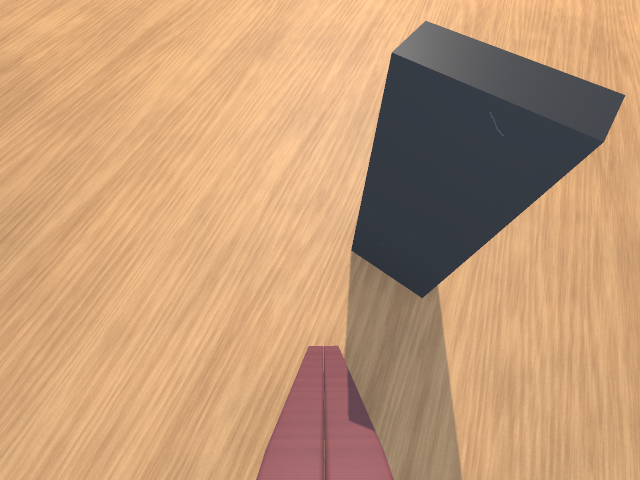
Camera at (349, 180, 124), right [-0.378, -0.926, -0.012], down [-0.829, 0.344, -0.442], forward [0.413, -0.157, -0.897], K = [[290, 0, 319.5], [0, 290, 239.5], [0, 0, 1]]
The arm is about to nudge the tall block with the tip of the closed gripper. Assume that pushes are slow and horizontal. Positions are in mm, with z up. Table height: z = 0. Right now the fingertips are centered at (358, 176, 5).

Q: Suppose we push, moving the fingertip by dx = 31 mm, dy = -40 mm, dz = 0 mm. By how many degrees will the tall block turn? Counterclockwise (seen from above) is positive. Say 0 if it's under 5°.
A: -32

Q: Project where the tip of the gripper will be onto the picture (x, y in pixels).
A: (379, 249)

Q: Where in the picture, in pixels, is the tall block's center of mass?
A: (423, 209)

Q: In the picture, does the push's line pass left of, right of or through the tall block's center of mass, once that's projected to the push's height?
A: Left of it

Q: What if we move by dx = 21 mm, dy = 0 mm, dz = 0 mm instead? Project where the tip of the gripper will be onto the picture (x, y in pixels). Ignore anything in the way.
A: (304, 305)
